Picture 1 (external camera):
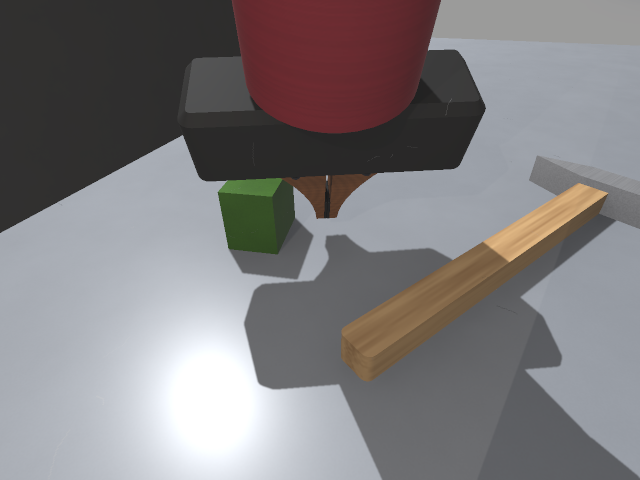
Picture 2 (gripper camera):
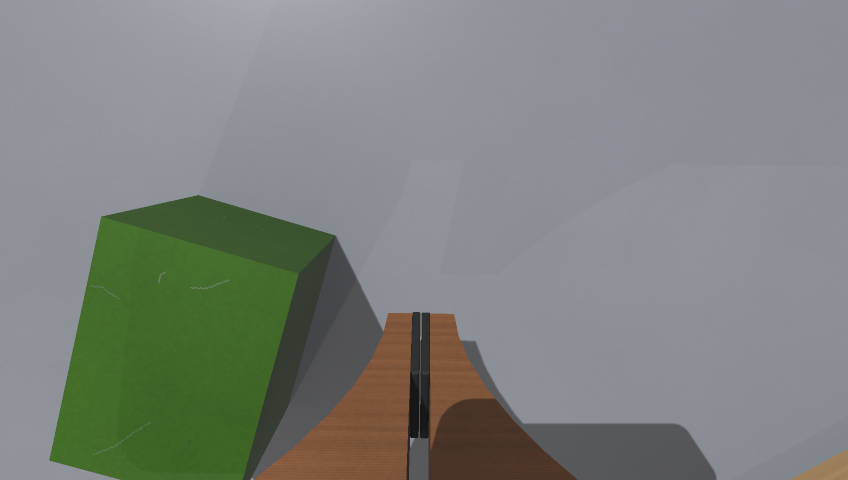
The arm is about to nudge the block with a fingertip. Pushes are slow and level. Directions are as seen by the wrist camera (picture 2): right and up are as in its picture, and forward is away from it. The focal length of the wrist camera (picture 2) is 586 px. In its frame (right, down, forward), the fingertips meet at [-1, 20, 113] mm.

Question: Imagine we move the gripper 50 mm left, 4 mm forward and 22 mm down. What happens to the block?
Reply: It slides, and turns clockwise by about 40° (seen from above).

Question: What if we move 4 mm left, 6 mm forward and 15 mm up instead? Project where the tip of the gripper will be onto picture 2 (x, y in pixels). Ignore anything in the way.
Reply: [403, 265]

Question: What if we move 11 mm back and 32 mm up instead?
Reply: [420, 170]
